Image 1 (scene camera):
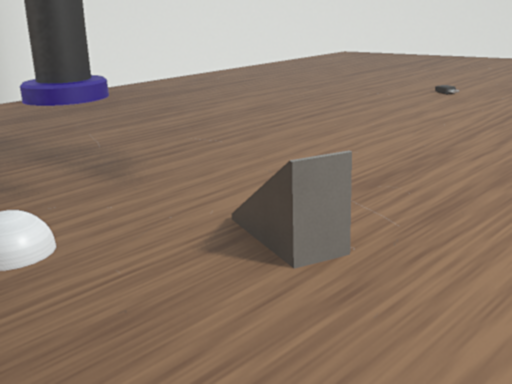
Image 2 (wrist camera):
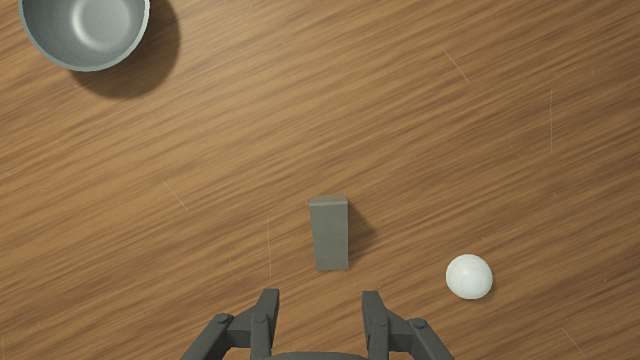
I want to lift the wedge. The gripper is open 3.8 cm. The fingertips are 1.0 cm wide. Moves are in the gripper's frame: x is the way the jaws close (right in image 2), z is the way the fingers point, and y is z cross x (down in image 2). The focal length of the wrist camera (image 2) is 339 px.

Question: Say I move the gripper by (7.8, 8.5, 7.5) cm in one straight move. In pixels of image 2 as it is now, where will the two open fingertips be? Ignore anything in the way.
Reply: (397, 314) and (447, 316)

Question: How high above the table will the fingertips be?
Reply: 1.1 cm

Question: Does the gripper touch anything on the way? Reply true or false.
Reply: false

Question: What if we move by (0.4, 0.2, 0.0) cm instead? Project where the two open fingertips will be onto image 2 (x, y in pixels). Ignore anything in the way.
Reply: (288, 300) and (370, 302)

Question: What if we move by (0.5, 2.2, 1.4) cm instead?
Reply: (293, 310) and (365, 311)

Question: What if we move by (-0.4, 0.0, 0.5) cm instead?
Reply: (273, 289) and (353, 291)

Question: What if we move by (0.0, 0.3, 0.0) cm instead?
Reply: (279, 301) and (361, 303)

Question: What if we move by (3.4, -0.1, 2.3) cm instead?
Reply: (349, 265) and (422, 266)

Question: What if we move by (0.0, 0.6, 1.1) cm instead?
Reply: (282, 290) and (358, 292)

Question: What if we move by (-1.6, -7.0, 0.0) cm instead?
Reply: (231, 152) and (332, 154)
